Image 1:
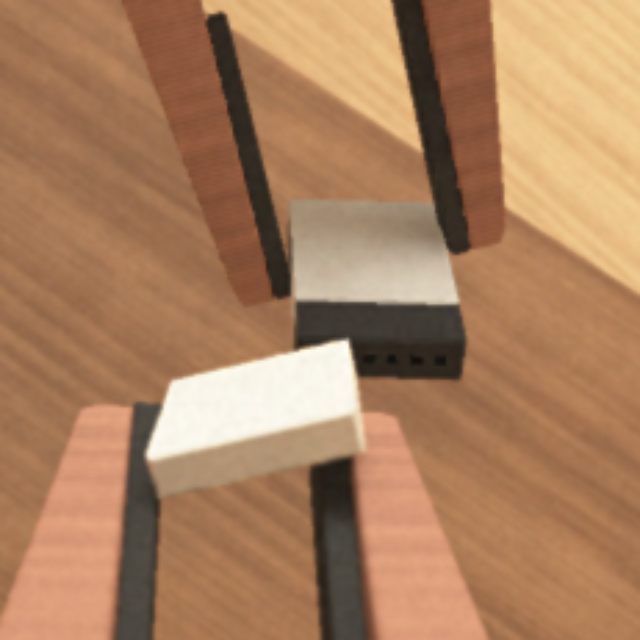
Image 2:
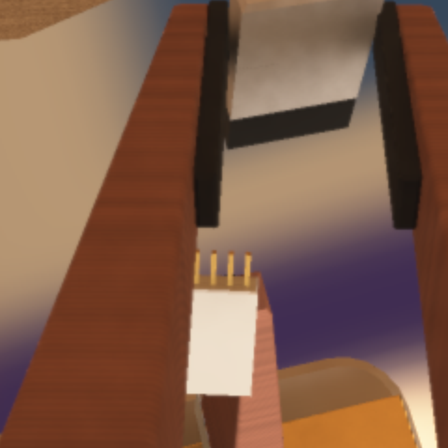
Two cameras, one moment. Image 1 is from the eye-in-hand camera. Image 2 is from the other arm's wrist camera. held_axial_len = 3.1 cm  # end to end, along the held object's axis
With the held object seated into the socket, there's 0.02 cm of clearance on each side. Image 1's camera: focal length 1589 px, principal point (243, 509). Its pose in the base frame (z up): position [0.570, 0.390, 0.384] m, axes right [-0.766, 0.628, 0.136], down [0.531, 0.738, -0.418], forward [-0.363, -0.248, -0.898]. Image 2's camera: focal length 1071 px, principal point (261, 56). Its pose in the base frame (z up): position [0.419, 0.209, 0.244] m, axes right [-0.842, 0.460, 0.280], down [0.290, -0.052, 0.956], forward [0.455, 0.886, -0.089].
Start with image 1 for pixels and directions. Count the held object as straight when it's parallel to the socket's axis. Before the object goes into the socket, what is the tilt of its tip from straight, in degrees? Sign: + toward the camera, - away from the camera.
-20°
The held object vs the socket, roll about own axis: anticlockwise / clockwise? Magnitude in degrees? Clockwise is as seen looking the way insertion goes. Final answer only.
anticlockwise, 17°
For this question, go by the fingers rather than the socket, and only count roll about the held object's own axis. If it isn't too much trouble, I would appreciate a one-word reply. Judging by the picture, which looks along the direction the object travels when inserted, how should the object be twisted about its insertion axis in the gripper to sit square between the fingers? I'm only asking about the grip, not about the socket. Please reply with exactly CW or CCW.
CW
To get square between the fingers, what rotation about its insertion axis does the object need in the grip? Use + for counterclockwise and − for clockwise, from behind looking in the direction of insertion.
-16°
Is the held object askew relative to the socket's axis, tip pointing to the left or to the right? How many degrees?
right, 1°
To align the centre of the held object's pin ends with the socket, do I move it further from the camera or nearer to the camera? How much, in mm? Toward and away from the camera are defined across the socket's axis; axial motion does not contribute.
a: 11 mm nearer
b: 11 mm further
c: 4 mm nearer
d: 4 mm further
b
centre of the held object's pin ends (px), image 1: (265, 362)
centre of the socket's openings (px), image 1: (381, 360)
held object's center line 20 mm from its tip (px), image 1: (259, 417)
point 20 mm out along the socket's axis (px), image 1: (397, 471)
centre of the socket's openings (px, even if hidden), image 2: (283, 124)
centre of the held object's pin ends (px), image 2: (205, 251)
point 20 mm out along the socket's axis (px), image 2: (271, 191)
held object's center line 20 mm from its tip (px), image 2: (202, 341)
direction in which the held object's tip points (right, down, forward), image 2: [0.05, -0.82, -0.57]
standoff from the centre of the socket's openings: 16 mm
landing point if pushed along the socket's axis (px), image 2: (210, 200)
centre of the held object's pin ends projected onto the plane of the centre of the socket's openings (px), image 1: (262, 277)
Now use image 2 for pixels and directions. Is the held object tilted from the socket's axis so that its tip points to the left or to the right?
left
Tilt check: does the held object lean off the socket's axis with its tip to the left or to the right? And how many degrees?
left, 4°
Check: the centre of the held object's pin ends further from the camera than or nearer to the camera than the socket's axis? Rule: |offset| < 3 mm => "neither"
nearer
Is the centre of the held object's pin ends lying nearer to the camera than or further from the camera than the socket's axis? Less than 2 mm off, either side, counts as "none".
nearer
